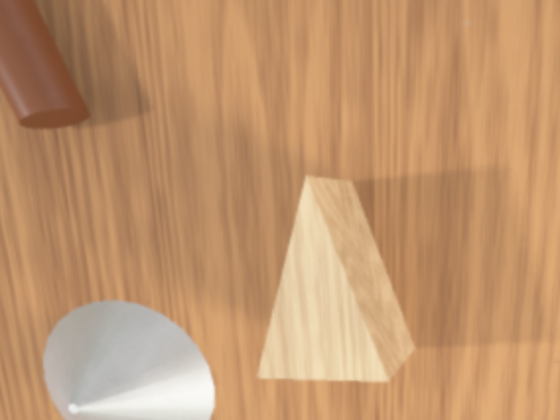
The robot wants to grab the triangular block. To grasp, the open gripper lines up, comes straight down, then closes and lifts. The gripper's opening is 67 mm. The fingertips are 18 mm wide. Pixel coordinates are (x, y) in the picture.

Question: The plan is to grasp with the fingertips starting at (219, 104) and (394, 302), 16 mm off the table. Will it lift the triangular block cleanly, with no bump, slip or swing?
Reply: No.
